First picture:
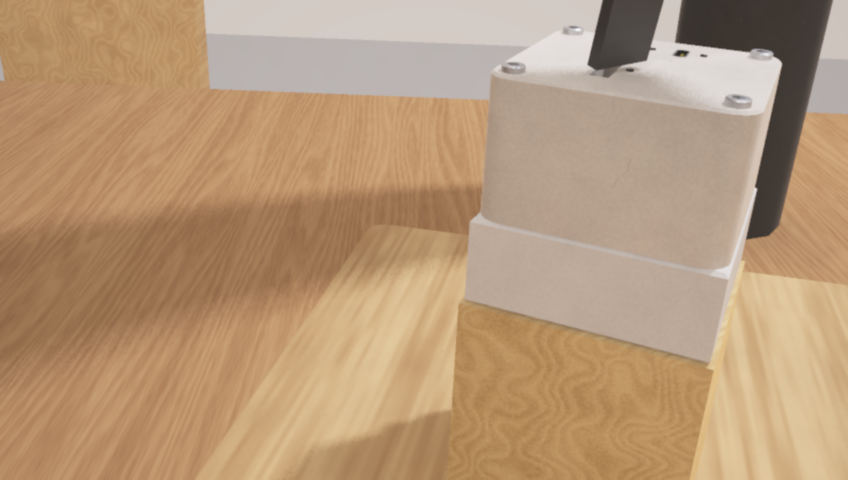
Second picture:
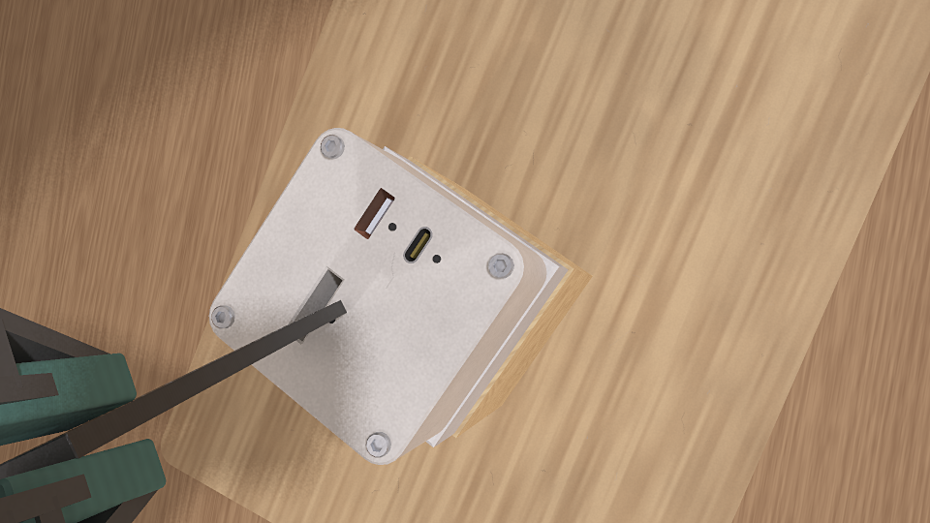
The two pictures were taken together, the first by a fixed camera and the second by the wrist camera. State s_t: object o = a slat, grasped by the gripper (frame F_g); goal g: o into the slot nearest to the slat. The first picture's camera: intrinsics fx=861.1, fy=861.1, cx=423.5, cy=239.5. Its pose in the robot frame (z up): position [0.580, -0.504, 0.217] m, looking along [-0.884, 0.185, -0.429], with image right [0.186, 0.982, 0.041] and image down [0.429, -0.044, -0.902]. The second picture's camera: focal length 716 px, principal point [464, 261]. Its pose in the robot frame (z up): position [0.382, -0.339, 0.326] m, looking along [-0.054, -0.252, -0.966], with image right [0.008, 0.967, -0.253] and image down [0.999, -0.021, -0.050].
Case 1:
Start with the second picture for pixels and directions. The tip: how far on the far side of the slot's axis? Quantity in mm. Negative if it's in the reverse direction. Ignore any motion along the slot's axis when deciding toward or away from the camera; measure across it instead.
-1.1

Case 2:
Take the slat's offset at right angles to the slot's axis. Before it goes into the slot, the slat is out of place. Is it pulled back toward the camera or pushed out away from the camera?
Pulled back

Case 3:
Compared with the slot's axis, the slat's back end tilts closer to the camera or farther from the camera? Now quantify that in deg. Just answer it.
Closer, 1.9°

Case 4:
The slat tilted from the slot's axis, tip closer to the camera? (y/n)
No

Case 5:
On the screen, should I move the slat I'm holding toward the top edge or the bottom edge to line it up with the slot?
top

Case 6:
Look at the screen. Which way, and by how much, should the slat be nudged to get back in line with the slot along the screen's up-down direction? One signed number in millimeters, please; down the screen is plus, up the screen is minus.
-3.5 mm

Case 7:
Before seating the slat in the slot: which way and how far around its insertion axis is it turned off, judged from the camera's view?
clockwise 31.4°

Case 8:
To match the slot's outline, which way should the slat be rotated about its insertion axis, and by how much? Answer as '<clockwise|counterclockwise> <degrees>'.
counterclockwise 31.4

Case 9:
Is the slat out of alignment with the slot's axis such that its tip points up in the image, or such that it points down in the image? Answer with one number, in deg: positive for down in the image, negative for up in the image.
-10.6

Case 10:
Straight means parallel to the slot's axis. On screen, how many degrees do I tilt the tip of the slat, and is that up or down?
10.6°, down
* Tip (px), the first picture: [617, 63]
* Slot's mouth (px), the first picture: [606, 67]
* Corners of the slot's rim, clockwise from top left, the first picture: [586, 74], [605, 58], [624, 61], [606, 77]
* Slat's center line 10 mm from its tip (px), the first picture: [627, 23]
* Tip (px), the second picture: [314, 319]
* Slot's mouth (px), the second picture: [314, 305]
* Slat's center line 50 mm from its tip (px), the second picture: [196, 380]
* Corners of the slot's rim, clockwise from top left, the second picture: [326, 269], [341, 280], [301, 341], [286, 330]
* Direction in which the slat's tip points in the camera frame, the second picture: [0.21, -0.13, 0.97]
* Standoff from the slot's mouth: 1.9 mm
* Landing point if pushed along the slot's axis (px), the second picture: [318, 319]
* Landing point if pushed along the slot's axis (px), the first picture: [616, 71]
